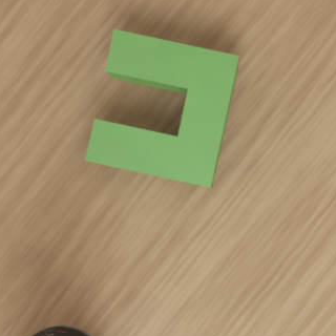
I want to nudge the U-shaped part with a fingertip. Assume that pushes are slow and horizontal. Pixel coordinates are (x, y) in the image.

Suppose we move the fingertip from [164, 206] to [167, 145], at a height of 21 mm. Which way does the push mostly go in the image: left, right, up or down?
up

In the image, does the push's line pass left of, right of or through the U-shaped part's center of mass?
Through it

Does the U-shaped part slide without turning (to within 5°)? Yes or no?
Yes
